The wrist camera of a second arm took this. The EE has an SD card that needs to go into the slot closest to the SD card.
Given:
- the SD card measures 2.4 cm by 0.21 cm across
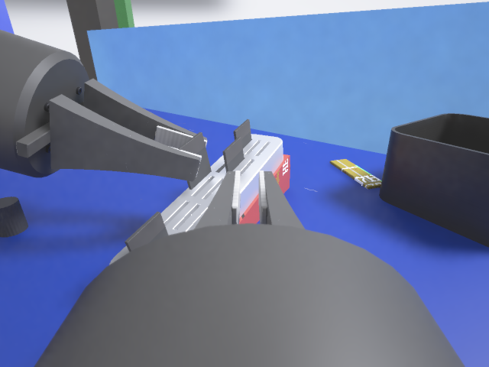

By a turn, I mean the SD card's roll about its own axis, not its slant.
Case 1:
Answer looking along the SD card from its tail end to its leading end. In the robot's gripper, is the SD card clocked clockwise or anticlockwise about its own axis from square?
Clockwise

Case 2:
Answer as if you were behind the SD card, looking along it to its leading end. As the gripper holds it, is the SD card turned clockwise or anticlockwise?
Clockwise
